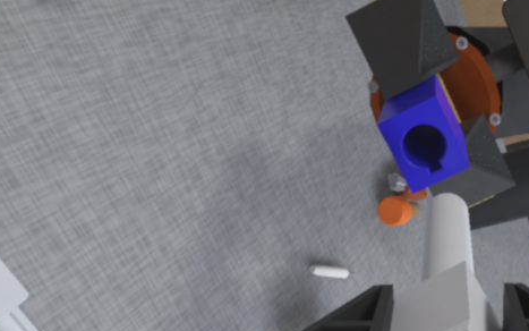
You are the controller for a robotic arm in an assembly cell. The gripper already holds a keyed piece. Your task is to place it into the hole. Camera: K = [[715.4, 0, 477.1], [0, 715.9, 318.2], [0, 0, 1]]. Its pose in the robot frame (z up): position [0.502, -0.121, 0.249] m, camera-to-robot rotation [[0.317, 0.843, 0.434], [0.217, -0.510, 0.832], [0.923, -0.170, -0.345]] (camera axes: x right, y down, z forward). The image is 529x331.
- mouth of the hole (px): (423, 146)
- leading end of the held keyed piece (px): (447, 213)
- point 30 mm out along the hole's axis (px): (422, 174)
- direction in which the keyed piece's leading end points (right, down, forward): [-0.04, -0.44, 0.90]
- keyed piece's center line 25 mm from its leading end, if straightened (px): (448, 246)
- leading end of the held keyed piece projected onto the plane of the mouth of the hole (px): (446, 198)
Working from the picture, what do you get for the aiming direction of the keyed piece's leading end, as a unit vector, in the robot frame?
[0.00, 0.96, -0.27]
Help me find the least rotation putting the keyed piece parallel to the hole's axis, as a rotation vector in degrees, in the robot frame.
[-1, 0, 0]
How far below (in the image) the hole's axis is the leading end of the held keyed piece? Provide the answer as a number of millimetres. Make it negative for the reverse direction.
15.0
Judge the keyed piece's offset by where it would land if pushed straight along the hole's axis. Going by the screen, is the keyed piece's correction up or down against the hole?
The correction is up on the screen.
